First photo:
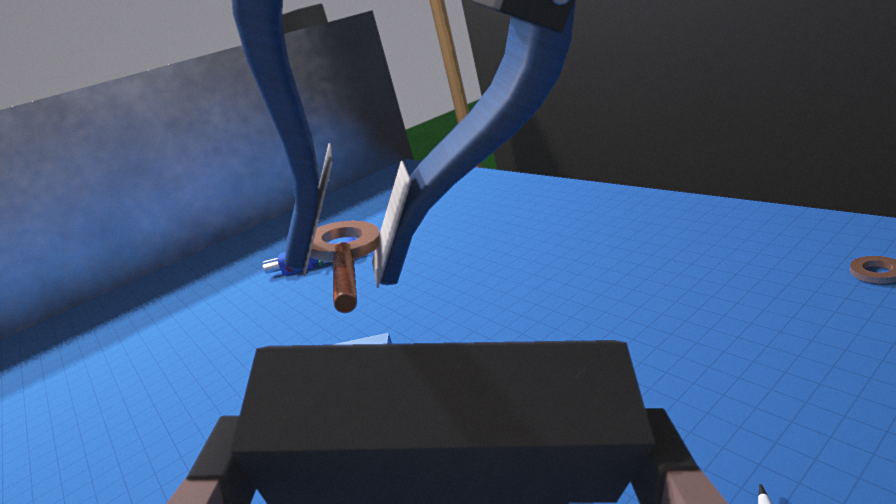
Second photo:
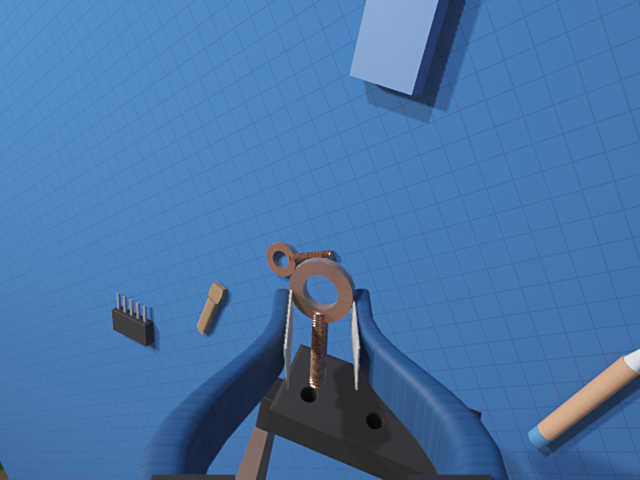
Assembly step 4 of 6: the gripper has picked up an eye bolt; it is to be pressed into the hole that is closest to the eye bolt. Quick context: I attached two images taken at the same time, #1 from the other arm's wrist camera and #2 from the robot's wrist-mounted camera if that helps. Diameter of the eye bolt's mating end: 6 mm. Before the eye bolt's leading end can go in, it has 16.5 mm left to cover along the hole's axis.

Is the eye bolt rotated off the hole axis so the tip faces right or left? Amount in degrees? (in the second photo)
4 deg right

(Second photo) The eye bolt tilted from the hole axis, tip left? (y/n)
no

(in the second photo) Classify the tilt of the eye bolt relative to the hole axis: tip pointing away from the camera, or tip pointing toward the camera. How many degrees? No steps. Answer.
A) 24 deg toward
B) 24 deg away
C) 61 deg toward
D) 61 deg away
A

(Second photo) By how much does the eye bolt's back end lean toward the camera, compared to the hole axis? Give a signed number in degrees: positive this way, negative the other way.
-24

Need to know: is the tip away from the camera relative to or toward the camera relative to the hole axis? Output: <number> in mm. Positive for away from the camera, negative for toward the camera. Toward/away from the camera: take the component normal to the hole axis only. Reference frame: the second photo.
-3.1

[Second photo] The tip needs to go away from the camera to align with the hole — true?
yes
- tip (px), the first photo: (345, 303)
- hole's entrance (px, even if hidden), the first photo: (324, 367)
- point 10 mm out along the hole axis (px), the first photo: (330, 331)
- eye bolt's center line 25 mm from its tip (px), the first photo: (343, 260)
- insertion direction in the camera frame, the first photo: [0.02, 0.74, -0.68]
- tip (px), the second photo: (317, 383)
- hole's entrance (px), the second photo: (309, 394)
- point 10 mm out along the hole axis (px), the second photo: (310, 382)
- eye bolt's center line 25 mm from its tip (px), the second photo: (320, 326)
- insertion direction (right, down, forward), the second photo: [-0.07, 0.67, 0.74]
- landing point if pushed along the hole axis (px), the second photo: (314, 402)
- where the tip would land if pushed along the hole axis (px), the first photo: (337, 361)
